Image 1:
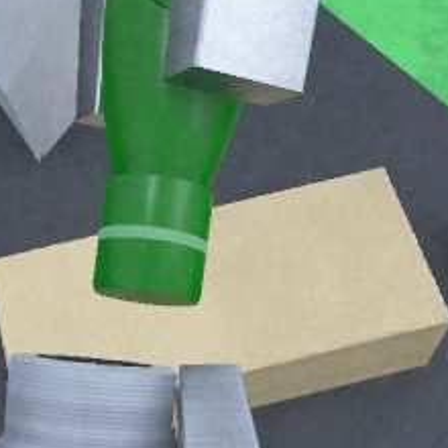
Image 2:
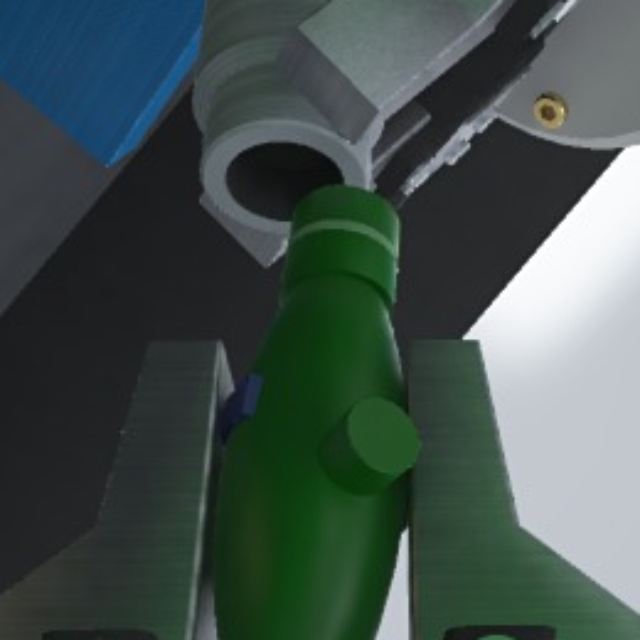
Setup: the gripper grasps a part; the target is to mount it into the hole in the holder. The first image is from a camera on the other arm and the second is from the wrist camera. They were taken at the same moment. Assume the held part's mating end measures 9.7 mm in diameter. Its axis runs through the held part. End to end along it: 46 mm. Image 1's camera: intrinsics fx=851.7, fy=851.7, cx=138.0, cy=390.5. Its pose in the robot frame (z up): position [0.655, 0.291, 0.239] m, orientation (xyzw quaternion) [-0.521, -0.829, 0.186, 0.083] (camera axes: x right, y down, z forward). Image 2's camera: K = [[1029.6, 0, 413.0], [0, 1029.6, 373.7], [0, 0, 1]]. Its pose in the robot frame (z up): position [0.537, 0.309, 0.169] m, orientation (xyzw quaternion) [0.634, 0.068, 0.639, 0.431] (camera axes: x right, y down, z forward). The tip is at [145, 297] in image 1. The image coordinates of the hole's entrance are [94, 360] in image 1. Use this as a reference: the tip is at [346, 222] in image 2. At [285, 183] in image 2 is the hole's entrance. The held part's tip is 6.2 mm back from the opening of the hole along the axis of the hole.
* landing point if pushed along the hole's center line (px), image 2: [347, 169]
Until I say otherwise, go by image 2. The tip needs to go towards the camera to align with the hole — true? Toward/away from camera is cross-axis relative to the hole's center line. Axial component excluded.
no
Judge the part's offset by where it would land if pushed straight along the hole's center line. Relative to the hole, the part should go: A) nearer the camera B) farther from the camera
B
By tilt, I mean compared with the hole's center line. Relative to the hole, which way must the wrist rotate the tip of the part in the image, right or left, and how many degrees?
Left, 4 degrees
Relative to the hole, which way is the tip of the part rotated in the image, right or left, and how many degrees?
Right, 4 degrees
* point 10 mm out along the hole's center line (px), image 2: [280, 268]
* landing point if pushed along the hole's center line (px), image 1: [139, 367]
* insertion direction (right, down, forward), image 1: [-0.09, 0.99, 0.08]
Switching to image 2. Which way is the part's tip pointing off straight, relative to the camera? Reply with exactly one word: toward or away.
away
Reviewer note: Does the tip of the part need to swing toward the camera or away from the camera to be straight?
The tip needs to swing 4° toward the camera.
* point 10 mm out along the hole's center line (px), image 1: [103, 254]
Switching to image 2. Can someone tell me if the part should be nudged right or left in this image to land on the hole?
It should be nudged left.
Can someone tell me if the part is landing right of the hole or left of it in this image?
It's landing right of it.
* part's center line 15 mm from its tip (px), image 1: [167, 131]
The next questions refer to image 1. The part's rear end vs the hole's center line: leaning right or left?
right
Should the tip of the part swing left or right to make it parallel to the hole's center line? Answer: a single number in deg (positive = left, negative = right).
-2
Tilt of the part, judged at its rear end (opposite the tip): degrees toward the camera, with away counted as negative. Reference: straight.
-5°
